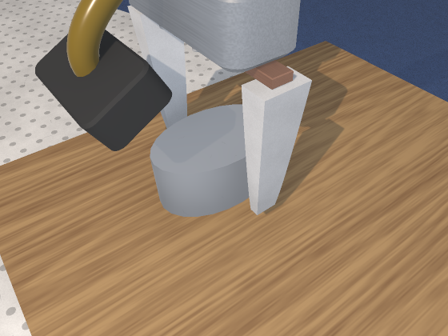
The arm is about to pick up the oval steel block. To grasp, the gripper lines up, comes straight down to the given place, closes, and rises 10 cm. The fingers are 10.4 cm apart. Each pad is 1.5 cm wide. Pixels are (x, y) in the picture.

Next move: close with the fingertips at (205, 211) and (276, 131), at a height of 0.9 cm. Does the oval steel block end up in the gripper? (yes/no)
no
